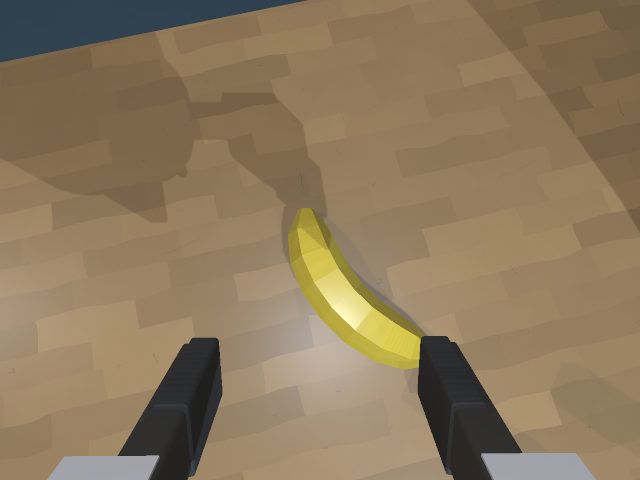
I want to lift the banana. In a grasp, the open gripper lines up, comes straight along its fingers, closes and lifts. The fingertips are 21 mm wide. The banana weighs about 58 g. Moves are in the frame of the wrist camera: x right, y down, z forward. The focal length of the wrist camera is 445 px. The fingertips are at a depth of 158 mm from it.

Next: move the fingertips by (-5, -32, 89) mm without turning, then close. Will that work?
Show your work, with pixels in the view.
Open fingertips: (248, 264) and (374, 263)
Their height above the table: 31 mm
Way in: clear.
The fingers overlap it by 2 mm from their tips.
They meet a corner or a slope.
That's too steep for friction to hold.
Answer: No

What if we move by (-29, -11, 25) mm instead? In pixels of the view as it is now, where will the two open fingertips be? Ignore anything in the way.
(163, 322) and (333, 321)

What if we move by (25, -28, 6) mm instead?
(293, 285) and (483, 284)

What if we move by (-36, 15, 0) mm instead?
(119, 409) and (316, 408)

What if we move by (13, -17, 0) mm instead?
(257, 319) and (455, 318)

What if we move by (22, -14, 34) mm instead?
(290, 312) and (452, 311)

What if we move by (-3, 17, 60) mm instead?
(242, 366) and (385, 365)

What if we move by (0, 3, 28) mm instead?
(235, 354) and (403, 353)

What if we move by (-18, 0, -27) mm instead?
(139, 393) and (378, 392)
